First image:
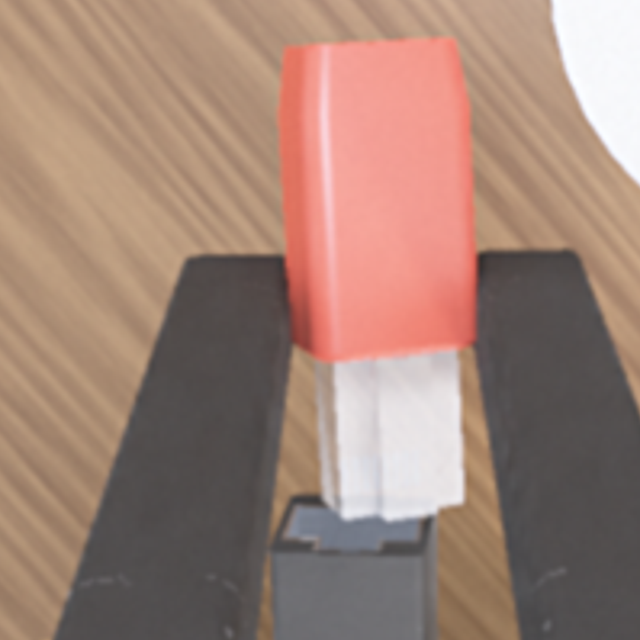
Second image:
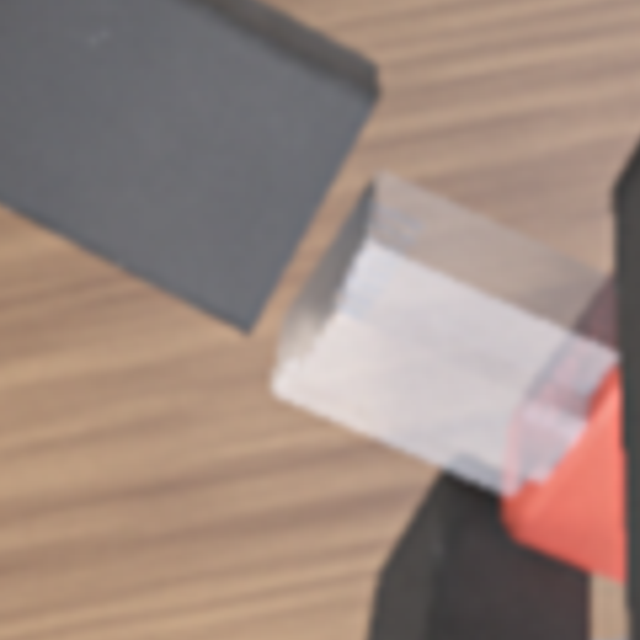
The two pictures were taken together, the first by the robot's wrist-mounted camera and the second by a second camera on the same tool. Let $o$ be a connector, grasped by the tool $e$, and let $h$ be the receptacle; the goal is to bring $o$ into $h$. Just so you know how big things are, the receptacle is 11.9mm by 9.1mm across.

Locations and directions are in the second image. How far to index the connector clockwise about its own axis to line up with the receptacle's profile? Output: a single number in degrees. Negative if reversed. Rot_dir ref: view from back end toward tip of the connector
24

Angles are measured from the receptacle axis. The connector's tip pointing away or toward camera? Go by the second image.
toward

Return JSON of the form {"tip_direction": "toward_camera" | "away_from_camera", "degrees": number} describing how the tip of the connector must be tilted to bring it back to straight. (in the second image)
{"tip_direction": "away_from_camera", "degrees": 7}

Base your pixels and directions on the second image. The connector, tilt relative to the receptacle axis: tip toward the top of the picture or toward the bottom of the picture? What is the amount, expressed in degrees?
4° down

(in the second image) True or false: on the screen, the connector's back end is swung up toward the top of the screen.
True

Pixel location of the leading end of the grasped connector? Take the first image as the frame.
[392, 503]

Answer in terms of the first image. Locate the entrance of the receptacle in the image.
[355, 523]

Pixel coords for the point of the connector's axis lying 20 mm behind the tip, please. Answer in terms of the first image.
[381, 291]

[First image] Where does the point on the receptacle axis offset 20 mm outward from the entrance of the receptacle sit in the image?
[348, 321]

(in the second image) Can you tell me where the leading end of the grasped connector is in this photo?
[323, 280]

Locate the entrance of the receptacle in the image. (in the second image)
[314, 194]

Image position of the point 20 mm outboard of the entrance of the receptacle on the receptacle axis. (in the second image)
[639, 366]

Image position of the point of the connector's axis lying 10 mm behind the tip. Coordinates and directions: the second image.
[488, 354]

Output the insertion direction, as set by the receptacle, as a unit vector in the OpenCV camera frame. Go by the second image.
[-0.87, -0.47, -0.17]

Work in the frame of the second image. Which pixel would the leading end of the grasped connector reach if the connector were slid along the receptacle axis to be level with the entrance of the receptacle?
[281, 258]

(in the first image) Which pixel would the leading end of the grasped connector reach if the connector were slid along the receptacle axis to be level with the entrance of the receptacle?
[393, 528]
